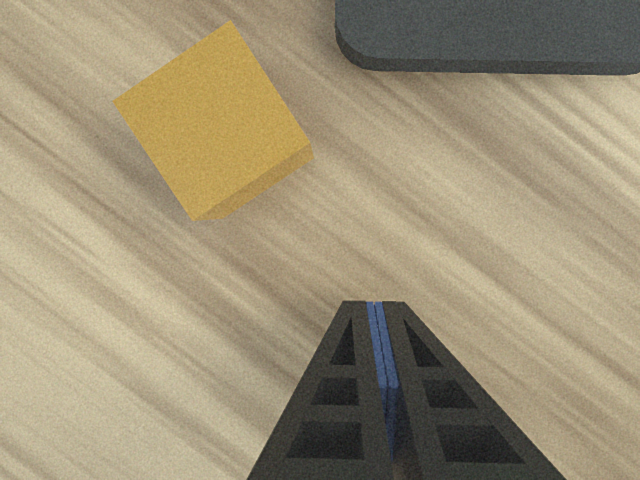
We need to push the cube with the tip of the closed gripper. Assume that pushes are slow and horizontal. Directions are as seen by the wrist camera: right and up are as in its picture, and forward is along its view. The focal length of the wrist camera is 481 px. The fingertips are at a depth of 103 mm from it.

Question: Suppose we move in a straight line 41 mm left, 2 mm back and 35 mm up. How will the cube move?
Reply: It slides, and turns clockwise by about 50° (seen from above).

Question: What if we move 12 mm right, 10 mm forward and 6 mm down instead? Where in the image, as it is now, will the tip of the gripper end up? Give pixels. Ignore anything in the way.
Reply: (419, 351)

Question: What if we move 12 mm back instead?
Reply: (378, 348)
